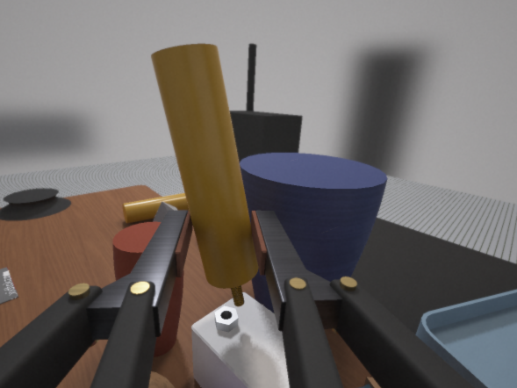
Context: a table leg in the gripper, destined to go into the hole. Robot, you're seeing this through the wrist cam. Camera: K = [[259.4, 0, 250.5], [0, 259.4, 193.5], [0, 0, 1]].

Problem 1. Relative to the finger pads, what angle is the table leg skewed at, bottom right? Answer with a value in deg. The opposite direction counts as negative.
12

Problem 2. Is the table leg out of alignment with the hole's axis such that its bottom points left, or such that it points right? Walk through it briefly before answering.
Bottom at (239,302)
50 mm back along its center line: (221,221)
If it were straight, that would be at (242,220)
The difference has a component of 21.0 px left
At about 2.07 px/mm, that's 21.0 / 2.07 = 10.1 mm
Its rear end leans asin(10.1 / 50) = 12° that way, so its bottom points right
Final answer: Right

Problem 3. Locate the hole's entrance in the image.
(226,314)

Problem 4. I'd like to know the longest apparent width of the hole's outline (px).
12

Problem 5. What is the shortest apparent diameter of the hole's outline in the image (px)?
9

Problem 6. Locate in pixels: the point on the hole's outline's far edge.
(226,310)

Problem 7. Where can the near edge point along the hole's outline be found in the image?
(226,319)

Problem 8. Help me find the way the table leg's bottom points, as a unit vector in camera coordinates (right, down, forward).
[0.16, 0.93, 0.34]

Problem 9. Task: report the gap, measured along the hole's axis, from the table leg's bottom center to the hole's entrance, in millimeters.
8.0

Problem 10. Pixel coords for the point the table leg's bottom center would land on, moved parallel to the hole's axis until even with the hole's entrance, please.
(238,314)
